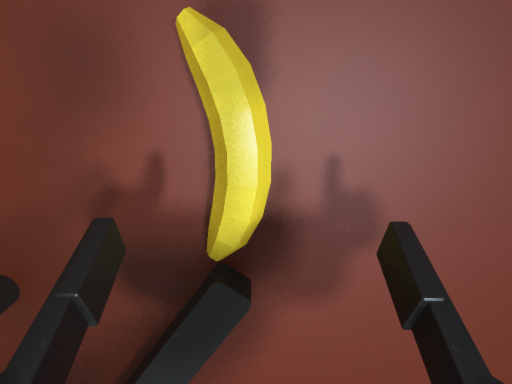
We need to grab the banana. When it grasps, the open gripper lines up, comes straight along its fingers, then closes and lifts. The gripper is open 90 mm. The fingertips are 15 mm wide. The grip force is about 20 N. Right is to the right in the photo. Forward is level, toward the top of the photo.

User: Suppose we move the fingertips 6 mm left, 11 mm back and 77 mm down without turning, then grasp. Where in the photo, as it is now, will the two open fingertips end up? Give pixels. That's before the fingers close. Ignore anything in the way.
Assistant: (165, 197) and (320, 199)

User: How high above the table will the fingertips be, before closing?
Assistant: 8 mm

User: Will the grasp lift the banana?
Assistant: Yes.

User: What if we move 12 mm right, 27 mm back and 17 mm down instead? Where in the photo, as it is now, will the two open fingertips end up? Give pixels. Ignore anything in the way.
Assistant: (172, 277) and (386, 280)

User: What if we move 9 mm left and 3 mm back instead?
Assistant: (97, 243) and (356, 246)

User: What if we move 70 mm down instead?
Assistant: (171, 182) and (333, 185)

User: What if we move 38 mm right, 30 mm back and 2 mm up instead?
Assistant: (232, 313) and (477, 316)
